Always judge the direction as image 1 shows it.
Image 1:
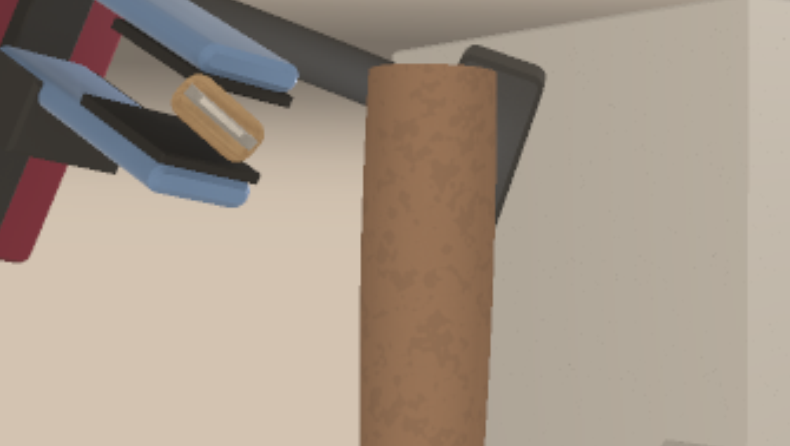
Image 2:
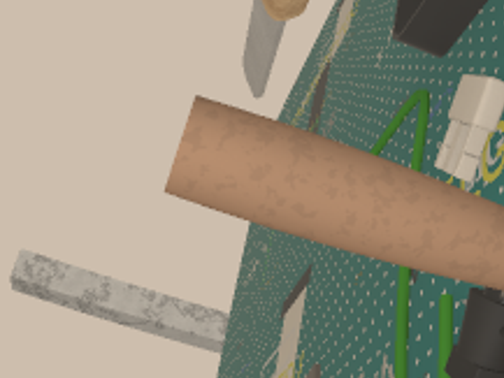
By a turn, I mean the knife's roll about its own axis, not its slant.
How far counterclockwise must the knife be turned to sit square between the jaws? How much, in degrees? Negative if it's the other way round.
20

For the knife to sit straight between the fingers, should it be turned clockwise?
No
